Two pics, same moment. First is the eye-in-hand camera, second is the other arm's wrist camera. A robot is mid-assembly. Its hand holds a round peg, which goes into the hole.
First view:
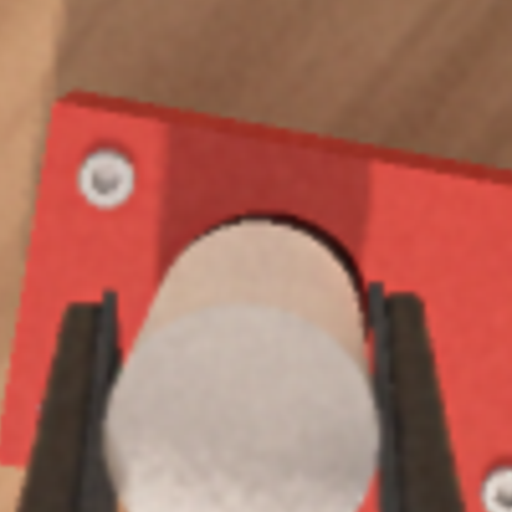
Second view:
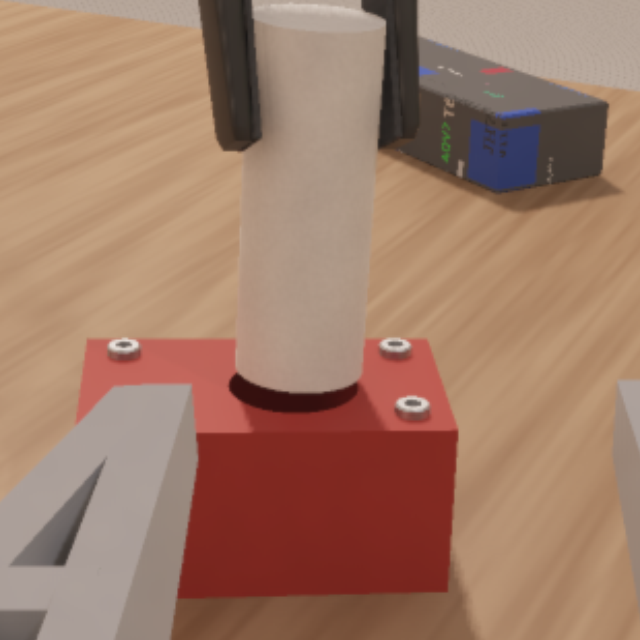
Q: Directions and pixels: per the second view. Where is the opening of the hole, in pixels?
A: (293, 385)
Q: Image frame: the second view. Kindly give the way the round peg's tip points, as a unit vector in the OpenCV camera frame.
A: [-0.08, 0.90, 0.42]
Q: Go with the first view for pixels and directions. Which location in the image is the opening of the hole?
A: (266, 316)
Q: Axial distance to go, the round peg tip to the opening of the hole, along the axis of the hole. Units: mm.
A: 2.5 mm
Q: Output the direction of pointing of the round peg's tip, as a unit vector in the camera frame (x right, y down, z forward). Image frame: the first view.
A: [0.02, -0.19, 0.98]
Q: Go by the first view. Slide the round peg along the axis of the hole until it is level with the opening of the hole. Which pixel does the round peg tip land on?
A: (256, 321)
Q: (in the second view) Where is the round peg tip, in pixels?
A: (299, 367)
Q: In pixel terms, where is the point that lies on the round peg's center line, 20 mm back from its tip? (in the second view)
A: (306, 228)
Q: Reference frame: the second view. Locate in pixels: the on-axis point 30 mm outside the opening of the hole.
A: (297, 174)
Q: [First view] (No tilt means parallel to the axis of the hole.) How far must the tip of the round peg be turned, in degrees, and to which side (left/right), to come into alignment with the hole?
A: 2 degrees, left
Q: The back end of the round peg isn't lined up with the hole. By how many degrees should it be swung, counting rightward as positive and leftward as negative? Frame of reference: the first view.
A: +2°
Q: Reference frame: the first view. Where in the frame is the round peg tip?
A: (256, 325)
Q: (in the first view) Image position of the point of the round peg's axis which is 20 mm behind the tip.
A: (251, 365)
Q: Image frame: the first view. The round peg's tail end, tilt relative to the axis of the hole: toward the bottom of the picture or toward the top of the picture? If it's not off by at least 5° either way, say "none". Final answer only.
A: none
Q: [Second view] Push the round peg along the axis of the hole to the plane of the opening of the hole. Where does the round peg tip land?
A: (298, 383)
